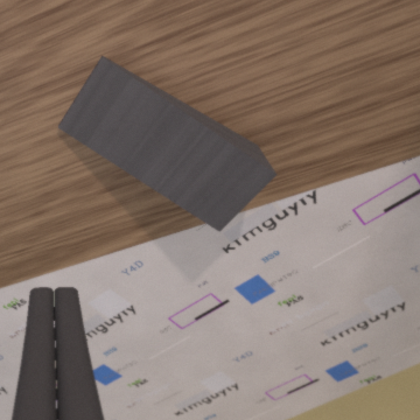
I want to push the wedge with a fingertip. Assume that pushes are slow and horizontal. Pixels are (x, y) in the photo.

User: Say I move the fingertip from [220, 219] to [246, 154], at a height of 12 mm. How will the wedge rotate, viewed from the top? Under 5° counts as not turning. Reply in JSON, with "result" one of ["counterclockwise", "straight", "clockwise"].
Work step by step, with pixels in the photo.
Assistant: In the photo, it goes mostly up.
The center of mass is at [184, 156].
The push's line passes right of the center of mass.
Pushing up, right of the center of mass, turns it counterclockwise.
Answer: {"result": "counterclockwise"}
